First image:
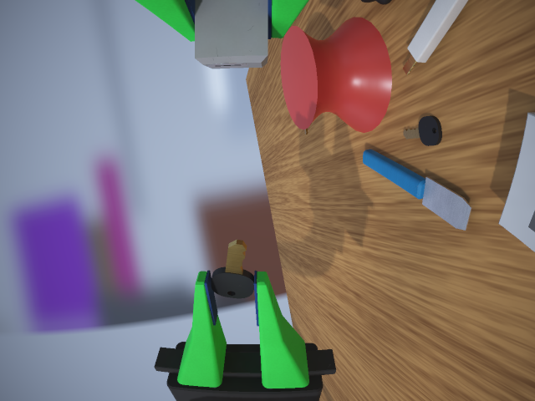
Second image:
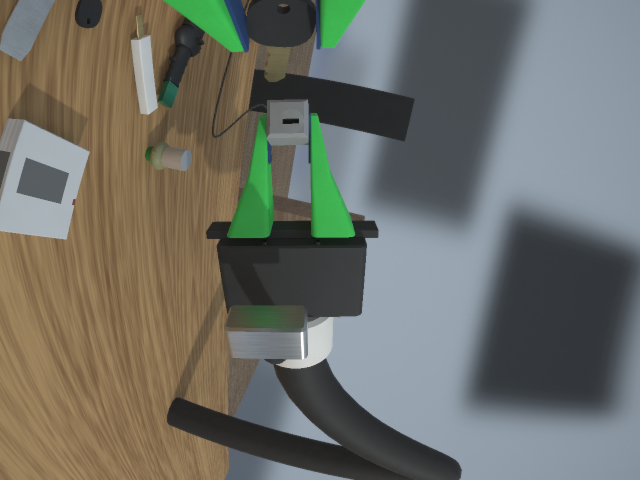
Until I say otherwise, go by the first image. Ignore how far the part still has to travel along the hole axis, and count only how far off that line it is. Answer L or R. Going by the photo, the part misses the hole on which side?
R

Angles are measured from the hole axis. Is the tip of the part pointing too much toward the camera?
Yes

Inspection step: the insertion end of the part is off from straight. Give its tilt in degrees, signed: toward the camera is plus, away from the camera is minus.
19°

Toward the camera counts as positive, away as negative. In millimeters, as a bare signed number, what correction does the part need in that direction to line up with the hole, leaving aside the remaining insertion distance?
-1

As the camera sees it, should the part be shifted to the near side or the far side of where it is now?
the far side

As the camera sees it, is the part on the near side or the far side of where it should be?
the near side

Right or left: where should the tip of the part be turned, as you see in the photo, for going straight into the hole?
left

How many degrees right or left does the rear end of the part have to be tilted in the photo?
8° right.

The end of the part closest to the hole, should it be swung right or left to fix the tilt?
It should be swung left.
